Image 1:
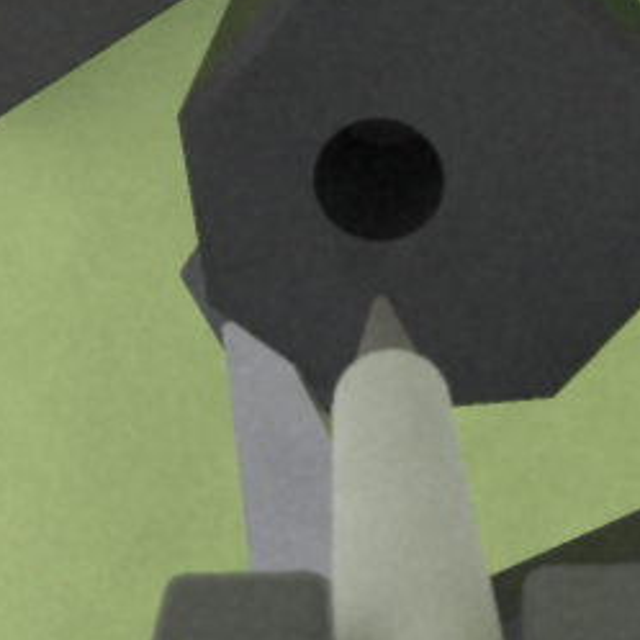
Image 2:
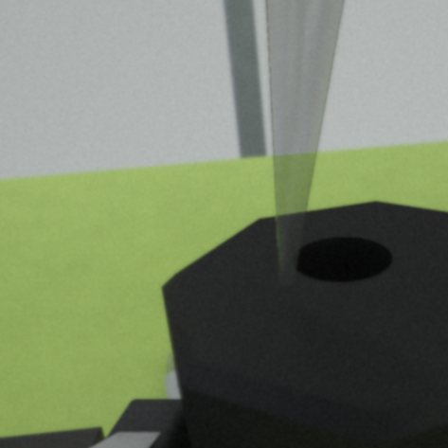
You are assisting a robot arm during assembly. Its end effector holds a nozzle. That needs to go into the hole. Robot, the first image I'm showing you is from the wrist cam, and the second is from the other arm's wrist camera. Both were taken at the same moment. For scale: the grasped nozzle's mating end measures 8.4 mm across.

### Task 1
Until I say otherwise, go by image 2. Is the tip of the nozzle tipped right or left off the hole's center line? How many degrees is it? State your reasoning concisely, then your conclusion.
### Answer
Tip at (286, 282)
30 mm back along its center line: (303, 17)
If it were straight, that would be at (262, 16)
The difference has a component of 39.6 px right
At about 9.98 px/mm, that's 39.6 / 9.98 = 4.0 mm
Its rear end leans asin(4.0 / 30) = 8° that way, so its tip points left
Answer: left, 8°
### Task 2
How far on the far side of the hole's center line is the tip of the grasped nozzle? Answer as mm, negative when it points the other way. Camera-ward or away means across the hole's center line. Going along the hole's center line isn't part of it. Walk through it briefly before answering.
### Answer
Image 2: tip at (286, 282), hole at (342, 257)
Image 1: tip at (380, 303), hole at (379, 180)
Let g be the gap along the axis, d the offset away from image 2's camera, and s the offset to the right in image 2
s ≈ -7.6 mm
In image 2 it looks -2.8 mm out along the axis: 0.89 g + 0.45 d + 0.02 s = -2.8
In image 1 it looks 13.7 mm out along the axis: 0.35 g - 0.73 d - 0.58 s = 13.7
Solving: g = 2.8 mm, d = -11.4 mm
Answer: -11.4
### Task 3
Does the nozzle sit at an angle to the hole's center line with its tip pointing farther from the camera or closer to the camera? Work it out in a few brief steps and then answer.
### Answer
If it were straight, the nozzle would be seen about 61° from end-on
It's seen about 67° from end-on
Its rear end leans 67 - 61 = 6° farther from the camera, so its tip points closer to the camera
Answer: closer
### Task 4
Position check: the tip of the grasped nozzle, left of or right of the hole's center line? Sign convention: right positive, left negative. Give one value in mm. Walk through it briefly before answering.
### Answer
Tip at (286, 282), hole at (342, 257)
Gap along the axis ≈ 2.7 mm
Pushed straight in, it lands at (288, 301)
Its miss has a component of 56.6 px left
Scale that way ≈ 7.4 px/mm
Offset = 56.6 / 7.4 = 7.6 mm
Answer: -7.6
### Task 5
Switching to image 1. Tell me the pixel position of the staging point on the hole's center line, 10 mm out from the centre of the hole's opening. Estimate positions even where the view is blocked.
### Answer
(376, 214)
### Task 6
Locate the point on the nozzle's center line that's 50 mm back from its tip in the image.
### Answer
(398, 470)
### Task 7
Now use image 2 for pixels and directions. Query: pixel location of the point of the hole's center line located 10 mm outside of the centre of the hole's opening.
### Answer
(340, 192)
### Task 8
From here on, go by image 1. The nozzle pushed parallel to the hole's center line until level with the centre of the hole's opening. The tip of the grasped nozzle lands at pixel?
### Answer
(381, 293)
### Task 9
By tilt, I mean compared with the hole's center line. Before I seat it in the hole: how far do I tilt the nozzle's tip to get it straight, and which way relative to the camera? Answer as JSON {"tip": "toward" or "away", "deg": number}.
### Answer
{"tip": "toward", "deg": 9}
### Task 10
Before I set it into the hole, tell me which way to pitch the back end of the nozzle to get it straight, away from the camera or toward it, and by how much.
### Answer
Away from the camera by 9°
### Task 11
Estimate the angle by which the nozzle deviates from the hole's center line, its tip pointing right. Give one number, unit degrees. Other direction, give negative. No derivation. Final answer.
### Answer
-2
